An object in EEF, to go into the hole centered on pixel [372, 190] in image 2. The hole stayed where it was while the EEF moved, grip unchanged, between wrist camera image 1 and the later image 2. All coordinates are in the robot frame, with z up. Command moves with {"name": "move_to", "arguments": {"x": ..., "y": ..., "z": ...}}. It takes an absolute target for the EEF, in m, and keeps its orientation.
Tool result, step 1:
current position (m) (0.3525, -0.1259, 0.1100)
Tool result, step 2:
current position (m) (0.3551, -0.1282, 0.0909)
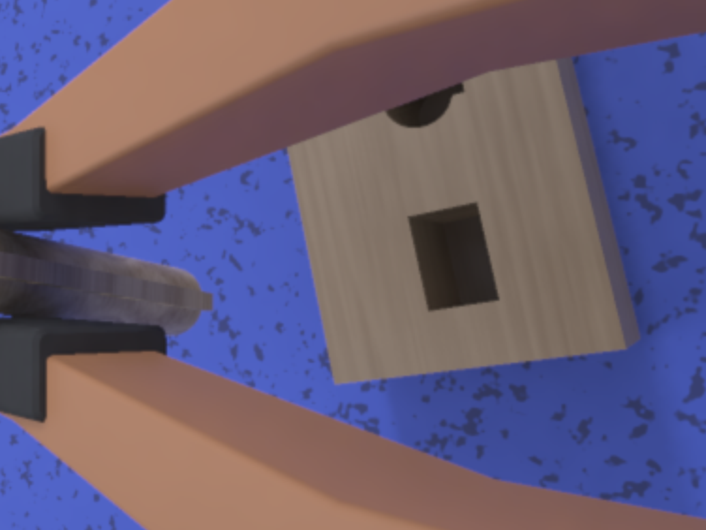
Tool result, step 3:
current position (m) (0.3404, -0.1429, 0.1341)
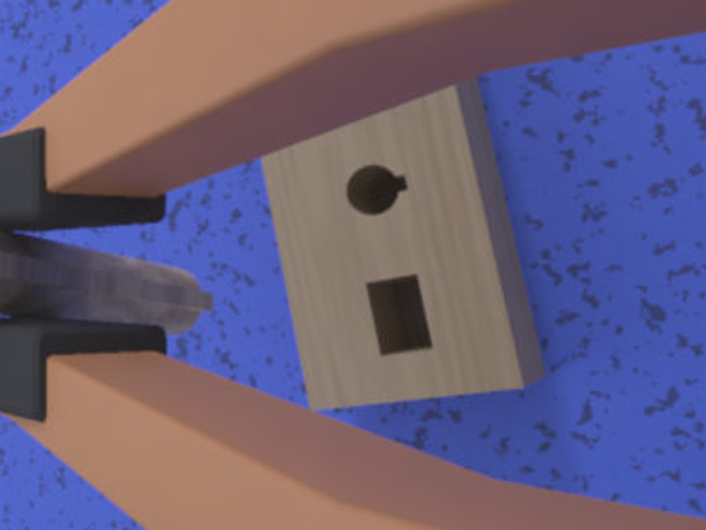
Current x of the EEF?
0.3404
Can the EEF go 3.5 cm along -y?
{"name": "move_to", "arguments": {"x": 0.3404, "y": -0.1779, "z": 0.1341}}
